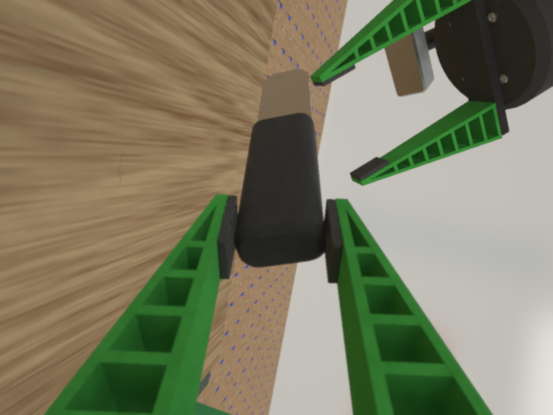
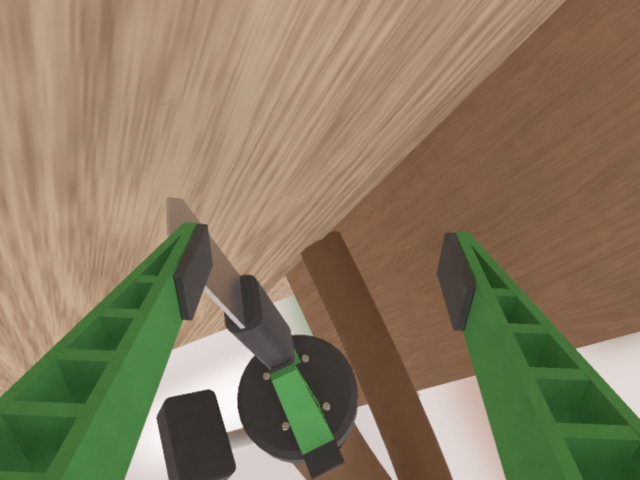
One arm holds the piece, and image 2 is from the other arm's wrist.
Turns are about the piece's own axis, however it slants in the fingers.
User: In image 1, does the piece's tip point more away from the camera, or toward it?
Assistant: Away
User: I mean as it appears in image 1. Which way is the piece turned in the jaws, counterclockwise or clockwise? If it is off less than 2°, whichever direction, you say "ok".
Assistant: Counterclockwise
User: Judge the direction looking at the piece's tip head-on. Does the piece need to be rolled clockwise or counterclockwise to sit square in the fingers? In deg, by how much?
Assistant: Counterclockwise, 14°
